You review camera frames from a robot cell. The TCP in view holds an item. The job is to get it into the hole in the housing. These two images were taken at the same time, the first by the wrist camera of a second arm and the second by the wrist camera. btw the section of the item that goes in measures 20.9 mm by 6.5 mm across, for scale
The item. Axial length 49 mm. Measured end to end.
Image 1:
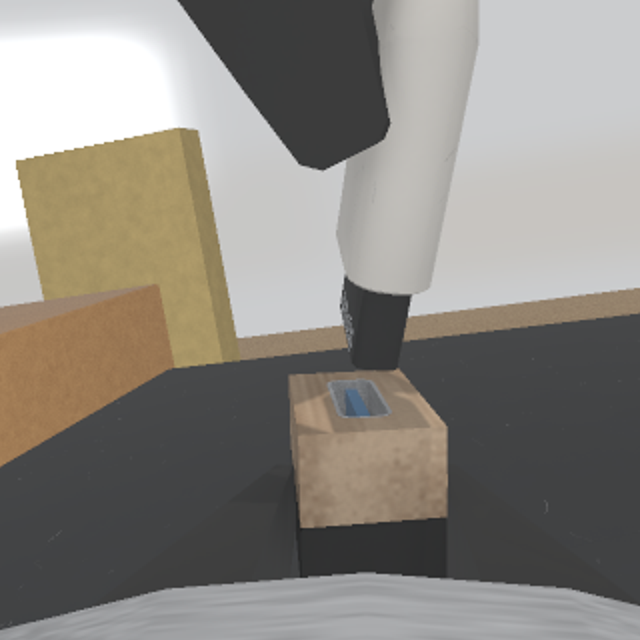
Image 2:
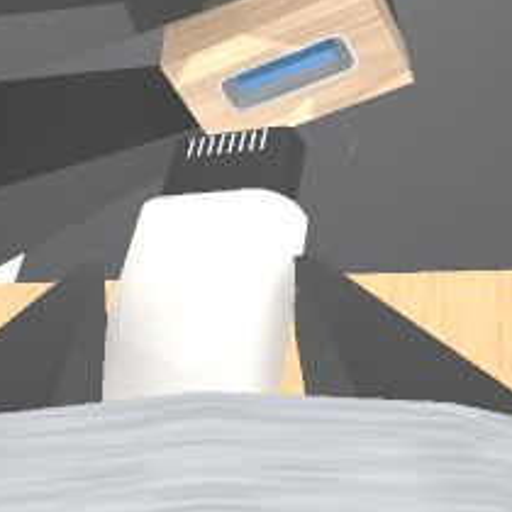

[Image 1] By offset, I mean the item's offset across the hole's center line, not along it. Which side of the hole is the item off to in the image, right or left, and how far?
Right, 1.7 mm
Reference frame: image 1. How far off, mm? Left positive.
-1.7 mm
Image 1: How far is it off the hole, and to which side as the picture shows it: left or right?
1.7 mm to the right
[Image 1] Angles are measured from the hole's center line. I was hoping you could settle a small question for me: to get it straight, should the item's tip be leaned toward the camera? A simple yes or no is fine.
Yes
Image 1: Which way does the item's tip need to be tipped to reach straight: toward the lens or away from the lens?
Toward the lens, by 16°.
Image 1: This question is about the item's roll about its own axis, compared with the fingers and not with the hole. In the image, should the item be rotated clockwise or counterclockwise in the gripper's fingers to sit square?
clockwise
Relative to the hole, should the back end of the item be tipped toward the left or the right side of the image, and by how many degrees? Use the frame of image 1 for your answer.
Toward the left side, 10 degrees
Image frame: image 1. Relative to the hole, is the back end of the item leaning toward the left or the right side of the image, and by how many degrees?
Toward the right side, 10 degrees
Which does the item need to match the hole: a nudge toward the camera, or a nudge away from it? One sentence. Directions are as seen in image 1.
It needs a nudge away from the camera.
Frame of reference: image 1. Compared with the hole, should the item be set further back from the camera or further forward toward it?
Further back
